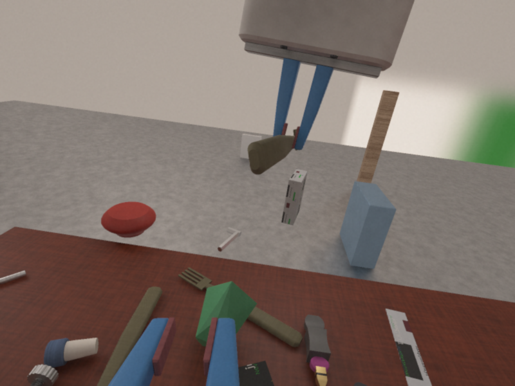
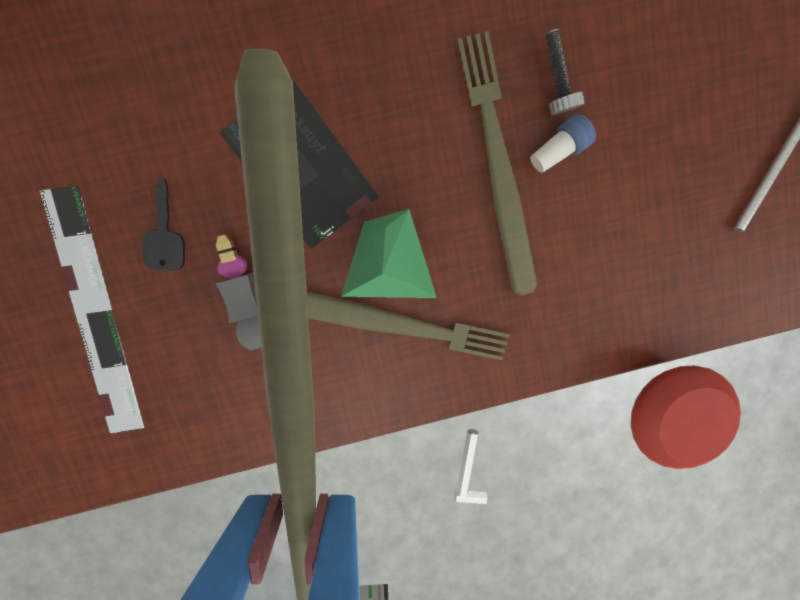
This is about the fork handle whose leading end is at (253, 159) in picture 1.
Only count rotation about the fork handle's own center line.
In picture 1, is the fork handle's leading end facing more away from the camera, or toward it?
toward

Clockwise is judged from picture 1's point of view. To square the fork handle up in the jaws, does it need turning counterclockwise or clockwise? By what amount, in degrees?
clockwise, 22 degrees

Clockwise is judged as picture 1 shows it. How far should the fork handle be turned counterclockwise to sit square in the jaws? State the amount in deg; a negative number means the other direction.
-22

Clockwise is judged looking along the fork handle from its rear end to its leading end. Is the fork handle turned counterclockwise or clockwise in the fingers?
clockwise
